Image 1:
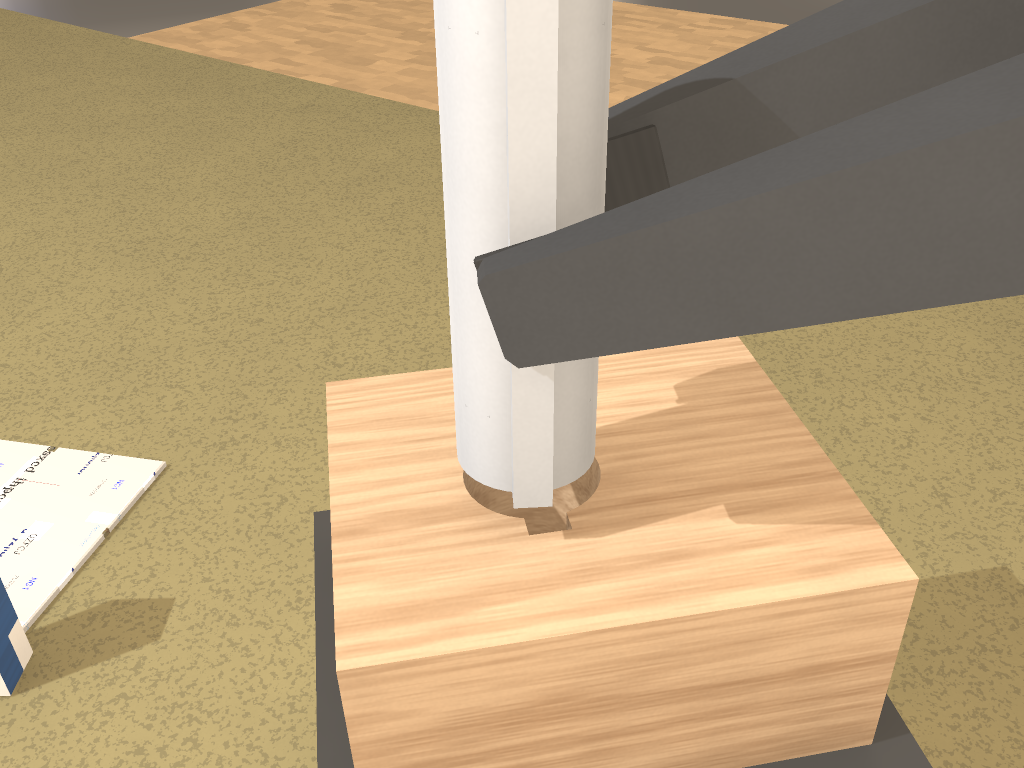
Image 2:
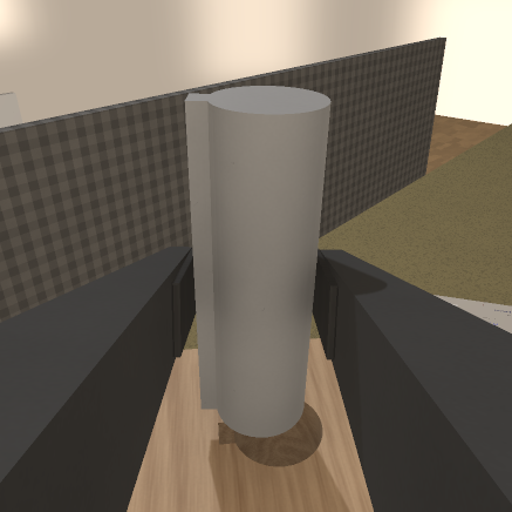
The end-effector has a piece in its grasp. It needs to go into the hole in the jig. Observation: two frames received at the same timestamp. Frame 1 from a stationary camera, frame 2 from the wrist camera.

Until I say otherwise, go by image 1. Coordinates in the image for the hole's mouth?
(531, 472)
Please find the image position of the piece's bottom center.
(525, 450)
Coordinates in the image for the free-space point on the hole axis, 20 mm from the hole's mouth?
(530, 393)
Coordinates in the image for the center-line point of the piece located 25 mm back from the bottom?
(525, 339)
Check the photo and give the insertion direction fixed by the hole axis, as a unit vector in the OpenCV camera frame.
[0.03, 0.83, 0.55]
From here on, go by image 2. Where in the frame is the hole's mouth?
(277, 427)
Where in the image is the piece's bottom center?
(260, 401)
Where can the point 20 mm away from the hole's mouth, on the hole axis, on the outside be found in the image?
(277, 380)
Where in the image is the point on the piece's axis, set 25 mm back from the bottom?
(261, 338)
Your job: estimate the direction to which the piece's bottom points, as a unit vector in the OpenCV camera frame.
[-0.02, 0.87, 0.49]
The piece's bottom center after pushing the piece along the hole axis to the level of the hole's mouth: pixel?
(260, 424)
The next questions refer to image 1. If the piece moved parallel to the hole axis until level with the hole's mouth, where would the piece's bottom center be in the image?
(526, 489)
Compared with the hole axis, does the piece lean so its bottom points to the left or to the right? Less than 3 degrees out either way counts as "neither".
neither
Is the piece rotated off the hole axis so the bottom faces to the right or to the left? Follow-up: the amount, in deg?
left, 1 degree
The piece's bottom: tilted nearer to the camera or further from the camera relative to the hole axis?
nearer
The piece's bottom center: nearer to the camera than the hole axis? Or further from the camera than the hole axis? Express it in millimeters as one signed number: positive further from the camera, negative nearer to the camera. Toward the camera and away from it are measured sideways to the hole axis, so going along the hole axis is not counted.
-5
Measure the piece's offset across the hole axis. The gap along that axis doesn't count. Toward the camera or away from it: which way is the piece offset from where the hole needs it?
Toward
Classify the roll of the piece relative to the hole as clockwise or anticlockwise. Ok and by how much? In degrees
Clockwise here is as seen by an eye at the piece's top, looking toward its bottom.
clockwise, 7 degrees
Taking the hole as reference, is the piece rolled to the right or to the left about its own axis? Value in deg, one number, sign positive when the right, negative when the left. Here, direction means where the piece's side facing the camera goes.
-7
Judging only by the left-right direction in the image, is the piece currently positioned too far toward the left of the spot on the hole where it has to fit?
Yes
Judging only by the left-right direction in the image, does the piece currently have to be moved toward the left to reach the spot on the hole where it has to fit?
No
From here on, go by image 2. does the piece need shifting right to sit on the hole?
yes
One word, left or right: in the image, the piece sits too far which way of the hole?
left
